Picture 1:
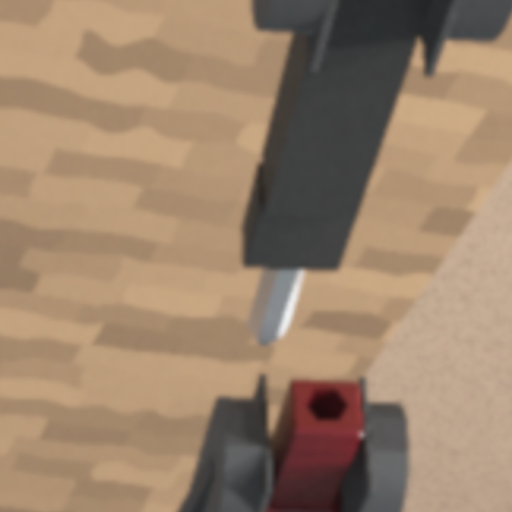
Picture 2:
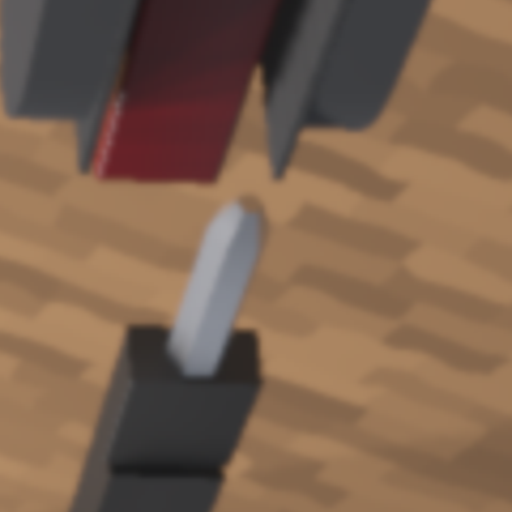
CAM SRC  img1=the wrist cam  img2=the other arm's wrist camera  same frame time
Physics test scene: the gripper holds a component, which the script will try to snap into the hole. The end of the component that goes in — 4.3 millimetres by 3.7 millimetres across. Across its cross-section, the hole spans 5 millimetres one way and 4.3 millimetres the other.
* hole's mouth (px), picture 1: [326, 404]
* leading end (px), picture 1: [262, 339]
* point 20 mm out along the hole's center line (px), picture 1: [368, 293]
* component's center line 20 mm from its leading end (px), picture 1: [299, 216]
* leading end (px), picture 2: [249, 203]
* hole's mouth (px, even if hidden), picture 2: [152, 143]
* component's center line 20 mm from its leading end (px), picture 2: [178, 398]
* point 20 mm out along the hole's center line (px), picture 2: [88, 355]
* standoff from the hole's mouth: 7.8 mm
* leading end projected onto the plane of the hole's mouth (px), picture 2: [281, 113]
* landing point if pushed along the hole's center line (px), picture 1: [250, 380]
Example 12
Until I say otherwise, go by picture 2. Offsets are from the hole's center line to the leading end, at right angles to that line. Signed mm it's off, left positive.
-7.1 mm
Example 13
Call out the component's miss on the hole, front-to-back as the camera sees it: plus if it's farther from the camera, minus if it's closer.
+5.3 mm
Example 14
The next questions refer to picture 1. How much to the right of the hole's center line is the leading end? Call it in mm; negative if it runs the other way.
-8.9
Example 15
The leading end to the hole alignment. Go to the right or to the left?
right
